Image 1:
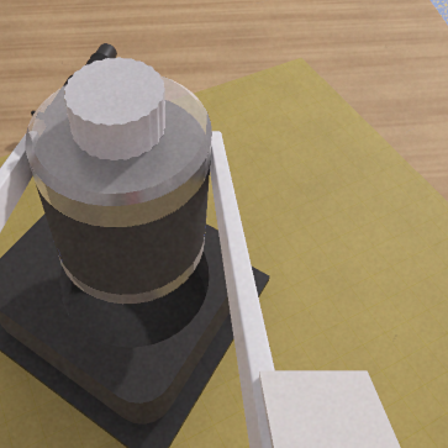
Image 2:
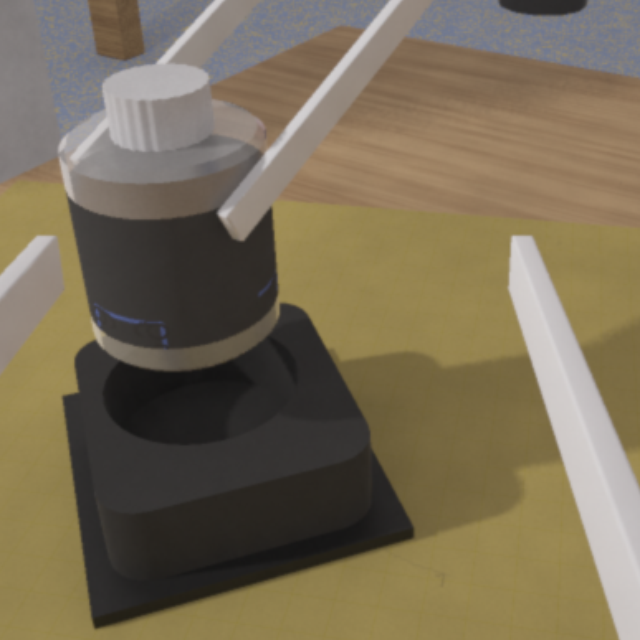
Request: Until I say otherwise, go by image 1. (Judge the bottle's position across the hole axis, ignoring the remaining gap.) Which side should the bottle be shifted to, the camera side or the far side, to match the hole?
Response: The camera side, 1.5 mm.
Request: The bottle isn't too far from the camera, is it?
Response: Yes, it is.
